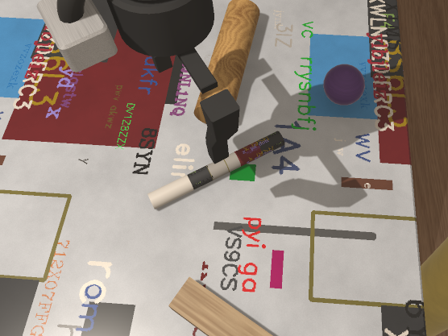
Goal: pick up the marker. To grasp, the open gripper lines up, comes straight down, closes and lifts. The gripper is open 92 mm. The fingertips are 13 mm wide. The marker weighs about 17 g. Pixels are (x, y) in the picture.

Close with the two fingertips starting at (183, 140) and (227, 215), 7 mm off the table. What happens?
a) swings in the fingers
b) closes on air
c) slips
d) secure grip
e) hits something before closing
d
